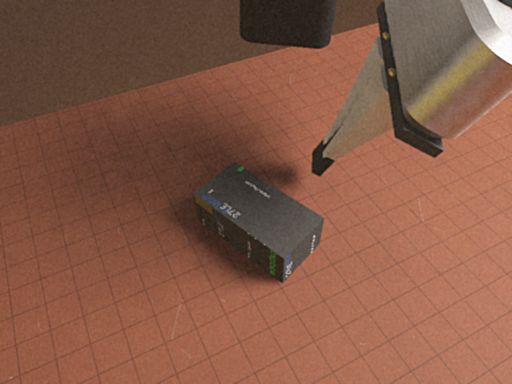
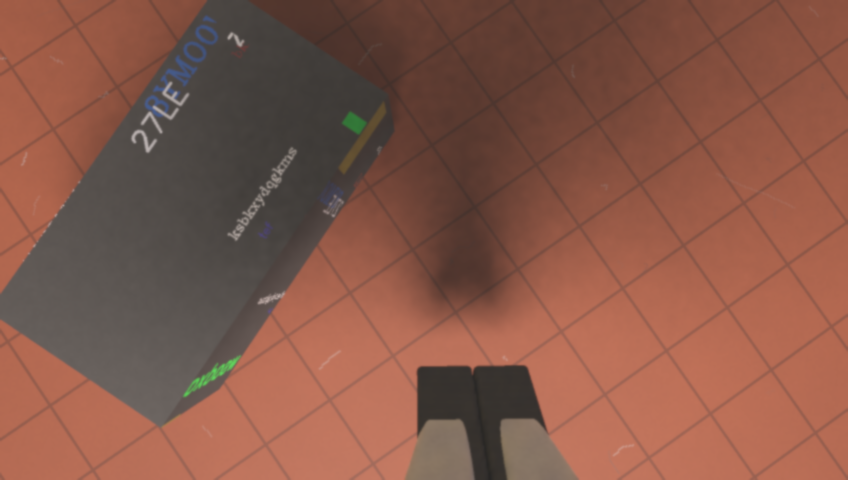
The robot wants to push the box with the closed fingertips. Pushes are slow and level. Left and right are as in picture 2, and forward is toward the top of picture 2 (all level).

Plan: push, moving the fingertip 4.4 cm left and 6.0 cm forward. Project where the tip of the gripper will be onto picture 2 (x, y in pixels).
[235, 58]

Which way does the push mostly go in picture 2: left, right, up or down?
up

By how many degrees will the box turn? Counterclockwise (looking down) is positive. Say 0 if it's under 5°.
49

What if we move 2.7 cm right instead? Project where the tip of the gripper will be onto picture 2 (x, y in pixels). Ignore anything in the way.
[616, 378]

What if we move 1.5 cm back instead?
[472, 459]
